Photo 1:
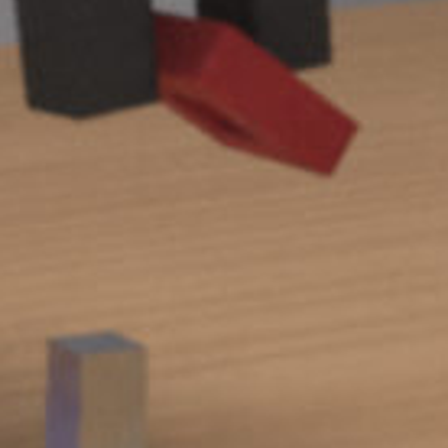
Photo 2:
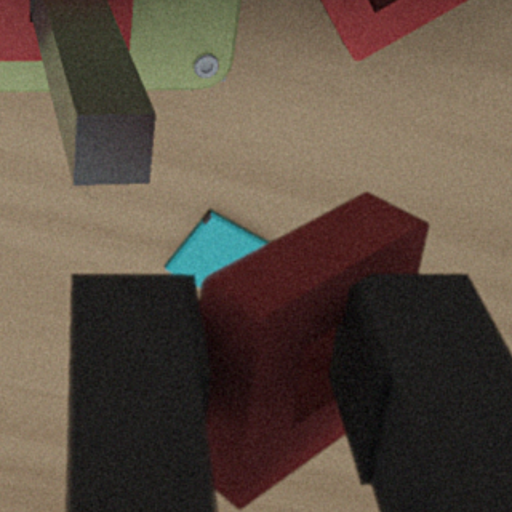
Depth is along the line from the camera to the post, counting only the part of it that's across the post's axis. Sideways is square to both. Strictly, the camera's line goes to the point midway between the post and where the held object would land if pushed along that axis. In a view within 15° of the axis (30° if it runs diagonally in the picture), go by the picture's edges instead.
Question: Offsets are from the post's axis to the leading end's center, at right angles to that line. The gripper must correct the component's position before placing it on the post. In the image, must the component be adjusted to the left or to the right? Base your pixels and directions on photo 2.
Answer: To the left
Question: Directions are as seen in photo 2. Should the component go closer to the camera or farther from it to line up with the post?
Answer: Closer
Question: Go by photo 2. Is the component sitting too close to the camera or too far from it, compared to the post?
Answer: Too far
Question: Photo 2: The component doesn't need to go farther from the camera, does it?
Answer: No, it doesn't.
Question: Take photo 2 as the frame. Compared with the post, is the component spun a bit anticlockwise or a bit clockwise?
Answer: anticlockwise
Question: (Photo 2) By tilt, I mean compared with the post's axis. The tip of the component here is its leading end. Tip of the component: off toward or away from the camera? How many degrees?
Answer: Toward, 14°
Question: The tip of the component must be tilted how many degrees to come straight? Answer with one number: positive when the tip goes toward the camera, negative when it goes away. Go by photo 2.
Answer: -14°
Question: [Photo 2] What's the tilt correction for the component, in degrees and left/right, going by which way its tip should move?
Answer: 29° right
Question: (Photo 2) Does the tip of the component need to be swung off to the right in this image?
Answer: Yes.
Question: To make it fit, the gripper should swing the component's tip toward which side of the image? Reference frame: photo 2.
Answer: Right
